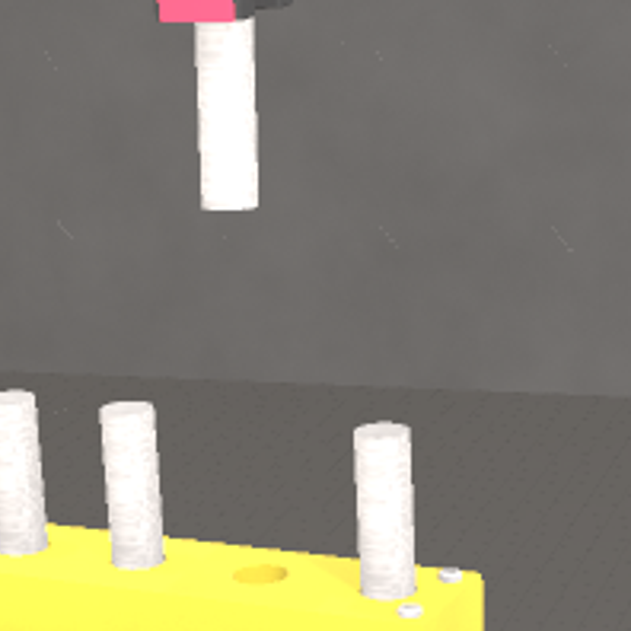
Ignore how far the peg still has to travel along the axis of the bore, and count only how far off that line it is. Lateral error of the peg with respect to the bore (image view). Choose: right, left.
Left

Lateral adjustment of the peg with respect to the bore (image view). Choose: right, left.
Right

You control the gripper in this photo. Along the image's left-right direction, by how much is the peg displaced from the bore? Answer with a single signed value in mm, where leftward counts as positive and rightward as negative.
+1.7 mm
